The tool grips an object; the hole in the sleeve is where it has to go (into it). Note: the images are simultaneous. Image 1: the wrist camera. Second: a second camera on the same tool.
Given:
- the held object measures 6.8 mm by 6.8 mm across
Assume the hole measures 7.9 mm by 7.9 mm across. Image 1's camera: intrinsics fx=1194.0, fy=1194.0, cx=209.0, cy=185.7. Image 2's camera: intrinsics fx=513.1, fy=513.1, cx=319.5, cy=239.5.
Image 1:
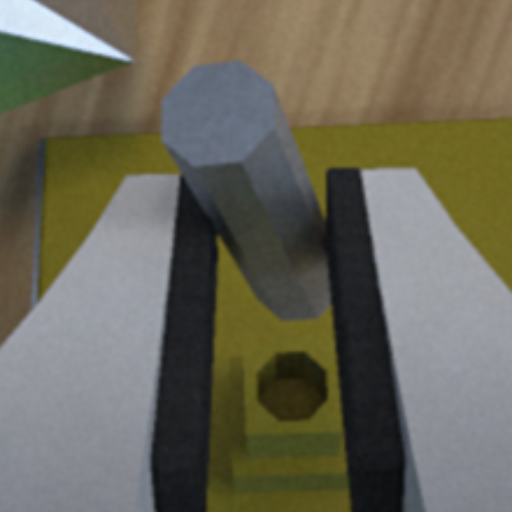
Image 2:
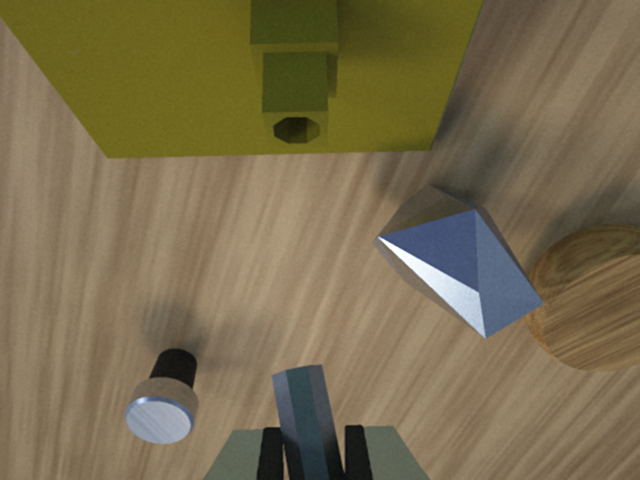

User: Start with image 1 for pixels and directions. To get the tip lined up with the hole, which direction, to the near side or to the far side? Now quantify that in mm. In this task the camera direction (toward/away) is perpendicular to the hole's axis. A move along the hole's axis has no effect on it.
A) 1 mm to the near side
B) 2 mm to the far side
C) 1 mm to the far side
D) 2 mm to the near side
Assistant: B

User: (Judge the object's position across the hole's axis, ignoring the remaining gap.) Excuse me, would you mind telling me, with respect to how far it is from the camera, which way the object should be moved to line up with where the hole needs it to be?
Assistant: Farther from the camera

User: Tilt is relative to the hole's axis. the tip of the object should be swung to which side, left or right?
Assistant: left

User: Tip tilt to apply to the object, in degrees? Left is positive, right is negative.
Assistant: +10.4°
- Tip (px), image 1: (298, 279)
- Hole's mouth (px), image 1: (292, 385)
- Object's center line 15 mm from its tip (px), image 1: (262, 204)
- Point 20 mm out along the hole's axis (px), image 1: (293, 329)
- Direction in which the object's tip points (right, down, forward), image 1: [0.24, 0.42, 0.88]
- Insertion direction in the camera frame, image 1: [0.06, 0.42, 0.90]
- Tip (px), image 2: (297, 371)
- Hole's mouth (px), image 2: (296, 130)
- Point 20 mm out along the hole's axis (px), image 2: (297, 240)
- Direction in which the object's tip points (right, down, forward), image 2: [-0.20, -0.91, 0.36]
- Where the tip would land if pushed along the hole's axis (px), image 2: (295, 122)
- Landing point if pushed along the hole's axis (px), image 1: (294, 407)

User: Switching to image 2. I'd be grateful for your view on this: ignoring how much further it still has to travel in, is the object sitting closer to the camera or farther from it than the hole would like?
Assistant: closer

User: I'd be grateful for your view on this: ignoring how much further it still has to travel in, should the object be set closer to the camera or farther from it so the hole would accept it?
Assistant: farther

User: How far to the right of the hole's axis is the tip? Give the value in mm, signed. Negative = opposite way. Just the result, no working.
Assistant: 0
